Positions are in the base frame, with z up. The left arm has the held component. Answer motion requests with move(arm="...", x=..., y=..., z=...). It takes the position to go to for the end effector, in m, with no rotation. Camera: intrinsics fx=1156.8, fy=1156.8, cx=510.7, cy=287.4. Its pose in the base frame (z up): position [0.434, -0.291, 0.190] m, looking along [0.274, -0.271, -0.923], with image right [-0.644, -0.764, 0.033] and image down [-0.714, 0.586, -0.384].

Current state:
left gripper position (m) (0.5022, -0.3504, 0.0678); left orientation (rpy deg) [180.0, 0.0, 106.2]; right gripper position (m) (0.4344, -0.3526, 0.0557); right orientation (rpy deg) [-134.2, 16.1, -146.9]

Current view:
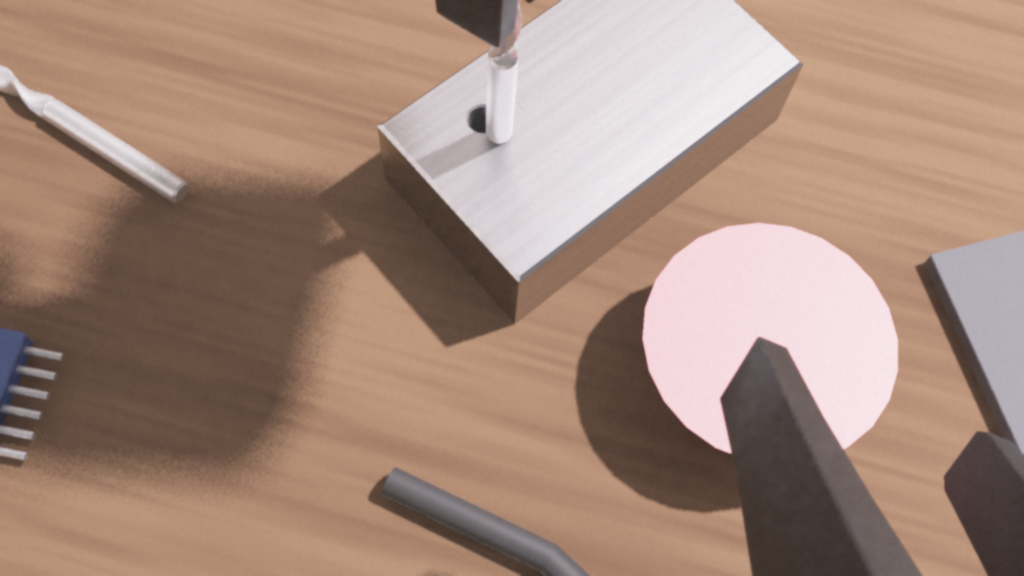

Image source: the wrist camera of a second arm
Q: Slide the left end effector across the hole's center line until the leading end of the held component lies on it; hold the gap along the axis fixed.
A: move(arm="left", x=0.5061, y=-0.3501, z=0.0678)
